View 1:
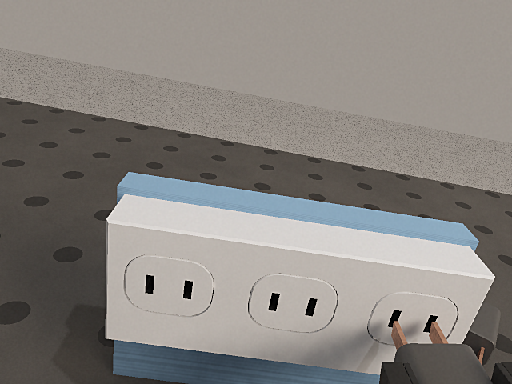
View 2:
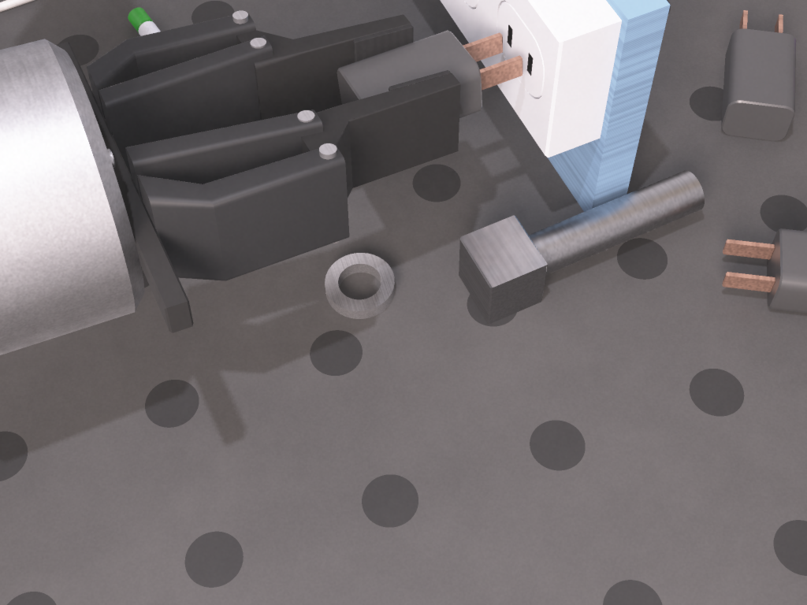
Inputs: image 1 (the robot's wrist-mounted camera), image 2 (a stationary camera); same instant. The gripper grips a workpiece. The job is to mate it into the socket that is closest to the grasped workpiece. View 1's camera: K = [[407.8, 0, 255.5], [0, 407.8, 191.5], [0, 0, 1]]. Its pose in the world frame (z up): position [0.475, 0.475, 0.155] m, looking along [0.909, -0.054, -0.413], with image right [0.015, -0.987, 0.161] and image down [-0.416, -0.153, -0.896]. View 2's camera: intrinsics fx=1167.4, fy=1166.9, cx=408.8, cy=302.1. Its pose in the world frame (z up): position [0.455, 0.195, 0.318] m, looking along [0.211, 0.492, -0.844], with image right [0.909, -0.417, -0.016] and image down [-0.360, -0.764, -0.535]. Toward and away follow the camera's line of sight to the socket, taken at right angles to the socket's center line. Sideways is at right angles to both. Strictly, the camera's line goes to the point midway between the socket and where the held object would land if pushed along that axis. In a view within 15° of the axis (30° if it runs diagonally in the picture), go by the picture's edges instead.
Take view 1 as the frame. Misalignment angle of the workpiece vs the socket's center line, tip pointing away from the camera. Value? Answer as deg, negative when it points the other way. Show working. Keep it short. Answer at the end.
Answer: If it were straight, the workpiece would be seen about 46° from end-on
It's seen about 46° from end-on
Its rear end leans 46 - 46 = 0°
So: 0
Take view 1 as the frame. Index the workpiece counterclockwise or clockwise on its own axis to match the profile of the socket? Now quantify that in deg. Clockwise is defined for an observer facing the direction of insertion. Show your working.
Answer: Across its tip, its midline runs from (392, 327) to (434, 328)
Matched to the socket, that would run from (392, 325) to (433, 330)
So it's rolled about 9° counterclockwise
So: Clockwise, 9 degrees
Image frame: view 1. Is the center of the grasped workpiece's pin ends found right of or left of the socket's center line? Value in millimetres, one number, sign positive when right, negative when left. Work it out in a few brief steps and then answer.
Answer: Tip at (413, 327), socket at (412, 321)
Gap along the axis ≈ 2.4 mm
Pushed straight in, it lands at (410, 322)
Its miss has a component of 2.0 px left
Scale that way ≈ 3.0 px/mm
Offset = 2.0 / 3.0 = 0.7 mm
So: -0.7
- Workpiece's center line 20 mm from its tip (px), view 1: (436, 377)
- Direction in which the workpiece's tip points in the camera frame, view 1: [0.01, -0.42, 0.91]
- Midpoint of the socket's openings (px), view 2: (519, 50)
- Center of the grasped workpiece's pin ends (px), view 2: (512, 53)
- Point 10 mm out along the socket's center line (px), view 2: (489, 60)
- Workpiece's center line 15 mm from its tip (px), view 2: (466, 69)
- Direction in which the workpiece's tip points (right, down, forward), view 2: [0.91, -0.36, 0.21]
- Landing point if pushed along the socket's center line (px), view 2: (519, 51)
